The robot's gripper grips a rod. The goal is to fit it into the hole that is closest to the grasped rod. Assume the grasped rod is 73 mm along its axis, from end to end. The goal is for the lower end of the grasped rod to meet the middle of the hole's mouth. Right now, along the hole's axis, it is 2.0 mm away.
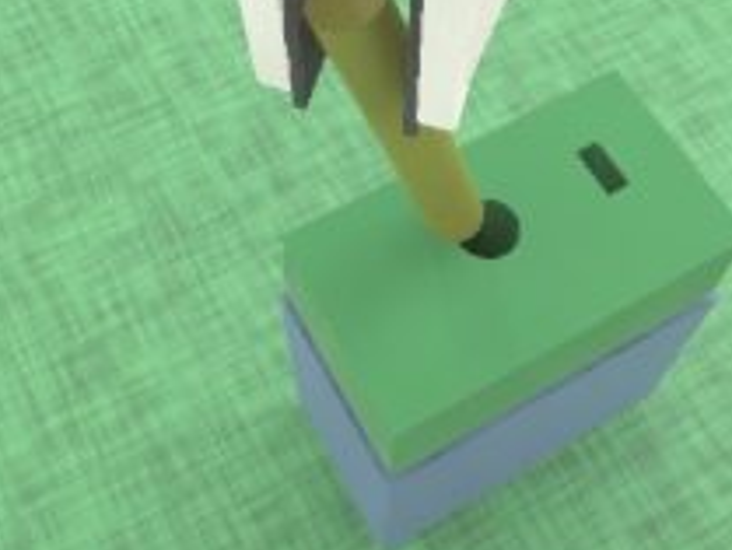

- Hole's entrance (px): [487, 228]
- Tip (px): [454, 214]
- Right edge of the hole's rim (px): [520, 234]
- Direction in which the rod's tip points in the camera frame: [0.24, 0.39, 0.89]
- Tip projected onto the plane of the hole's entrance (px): [453, 219]

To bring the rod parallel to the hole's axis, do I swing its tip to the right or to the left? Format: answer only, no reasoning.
Left

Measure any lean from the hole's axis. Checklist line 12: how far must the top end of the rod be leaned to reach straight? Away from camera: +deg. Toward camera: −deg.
9.0°

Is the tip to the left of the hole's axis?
Yes
